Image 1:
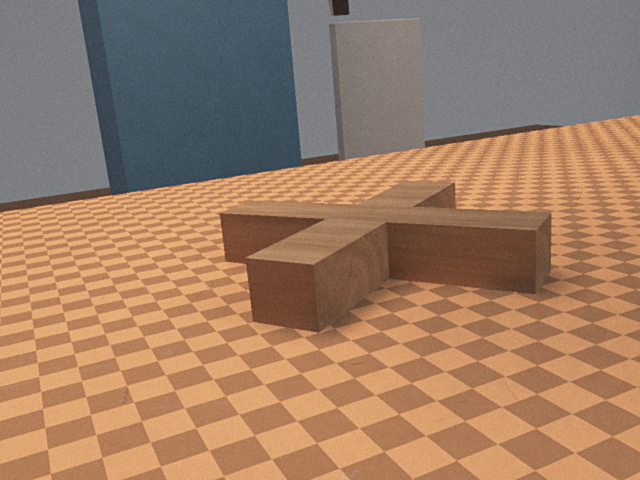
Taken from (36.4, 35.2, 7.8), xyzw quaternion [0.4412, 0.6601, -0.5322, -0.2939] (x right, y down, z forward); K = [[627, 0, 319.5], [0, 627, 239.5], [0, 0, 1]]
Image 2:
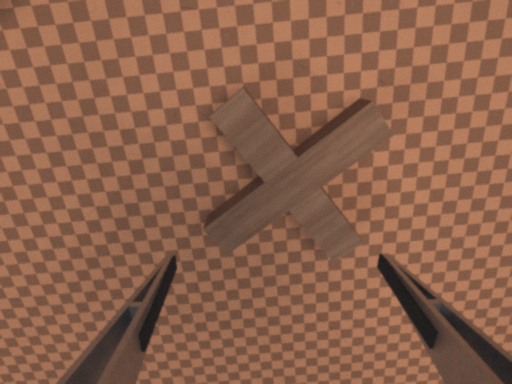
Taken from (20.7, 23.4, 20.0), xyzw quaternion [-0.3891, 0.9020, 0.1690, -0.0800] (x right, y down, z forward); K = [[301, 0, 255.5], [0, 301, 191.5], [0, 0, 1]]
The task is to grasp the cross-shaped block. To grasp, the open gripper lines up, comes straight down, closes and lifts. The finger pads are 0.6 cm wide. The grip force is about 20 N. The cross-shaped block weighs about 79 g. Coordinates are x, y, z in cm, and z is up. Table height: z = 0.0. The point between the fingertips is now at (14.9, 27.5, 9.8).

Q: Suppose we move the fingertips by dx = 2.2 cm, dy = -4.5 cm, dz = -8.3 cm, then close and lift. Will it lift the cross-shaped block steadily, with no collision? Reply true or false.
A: false

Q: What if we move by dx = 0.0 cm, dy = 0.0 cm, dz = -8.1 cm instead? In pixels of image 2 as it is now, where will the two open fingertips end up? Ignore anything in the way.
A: (205, 189) and (329, 188)

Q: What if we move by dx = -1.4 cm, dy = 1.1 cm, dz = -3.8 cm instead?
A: (198, 248) and (348, 247)

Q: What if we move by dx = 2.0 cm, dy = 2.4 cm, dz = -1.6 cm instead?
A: (115, 246) and (295, 245)

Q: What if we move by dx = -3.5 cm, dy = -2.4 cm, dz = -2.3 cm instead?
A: (275, 248) and (441, 247)

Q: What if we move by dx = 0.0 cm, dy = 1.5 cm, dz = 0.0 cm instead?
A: (152, 283) and (347, 281)

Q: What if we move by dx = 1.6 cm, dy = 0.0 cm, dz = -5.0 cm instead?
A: (176, 190) and (325, 189)

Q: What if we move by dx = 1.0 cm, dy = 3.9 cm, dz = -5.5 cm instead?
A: (141, 235) and (278, 234)
